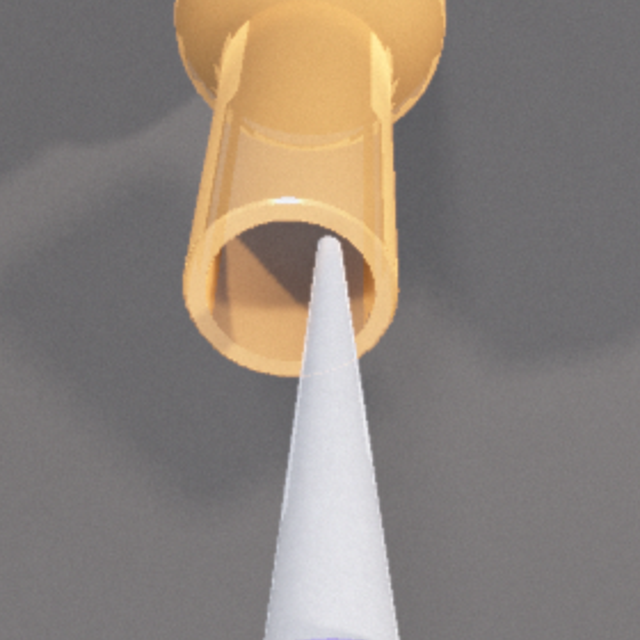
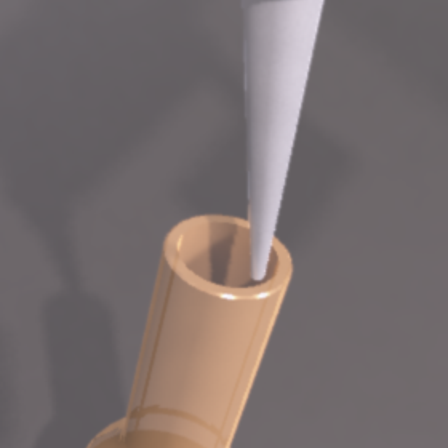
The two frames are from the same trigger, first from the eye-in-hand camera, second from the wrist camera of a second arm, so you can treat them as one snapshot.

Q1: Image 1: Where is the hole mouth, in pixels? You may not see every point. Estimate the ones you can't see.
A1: (290, 293)

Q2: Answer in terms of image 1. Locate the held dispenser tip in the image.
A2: (329, 244)

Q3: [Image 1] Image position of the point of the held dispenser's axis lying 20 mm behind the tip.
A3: (329, 383)

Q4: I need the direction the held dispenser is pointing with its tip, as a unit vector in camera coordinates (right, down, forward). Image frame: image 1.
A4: [0.00, -0.70, 0.71]

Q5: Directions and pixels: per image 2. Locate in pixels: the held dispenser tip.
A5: (257, 276)

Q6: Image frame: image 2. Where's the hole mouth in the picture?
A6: (228, 253)

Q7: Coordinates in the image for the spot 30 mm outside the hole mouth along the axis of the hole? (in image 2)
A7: (269, 110)

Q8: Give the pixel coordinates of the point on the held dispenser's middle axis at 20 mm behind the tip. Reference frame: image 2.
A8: (266, 178)

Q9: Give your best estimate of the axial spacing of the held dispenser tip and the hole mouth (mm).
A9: 1.5

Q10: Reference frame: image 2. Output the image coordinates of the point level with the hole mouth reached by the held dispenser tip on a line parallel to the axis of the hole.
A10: (255, 282)

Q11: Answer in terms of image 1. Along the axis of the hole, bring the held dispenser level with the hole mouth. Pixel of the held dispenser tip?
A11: (329, 237)

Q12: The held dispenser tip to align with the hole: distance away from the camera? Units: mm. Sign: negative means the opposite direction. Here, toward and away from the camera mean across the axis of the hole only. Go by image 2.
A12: 5.8

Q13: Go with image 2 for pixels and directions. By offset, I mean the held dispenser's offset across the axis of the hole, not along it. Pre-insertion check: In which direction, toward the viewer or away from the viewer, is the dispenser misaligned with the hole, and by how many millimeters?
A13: Toward the viewer, 5.8 mm

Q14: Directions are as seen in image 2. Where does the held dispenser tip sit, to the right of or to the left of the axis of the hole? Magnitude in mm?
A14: 6.2 mm right

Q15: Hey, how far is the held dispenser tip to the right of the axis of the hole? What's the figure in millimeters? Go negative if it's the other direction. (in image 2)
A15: 6.2

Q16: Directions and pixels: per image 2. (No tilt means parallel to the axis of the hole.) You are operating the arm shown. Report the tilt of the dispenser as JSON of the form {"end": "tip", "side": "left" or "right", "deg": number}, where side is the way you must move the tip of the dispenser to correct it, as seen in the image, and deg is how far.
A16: {"end": "tip", "side": "left", "deg": 10}

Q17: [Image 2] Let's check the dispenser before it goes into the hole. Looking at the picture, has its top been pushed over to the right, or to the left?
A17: Left
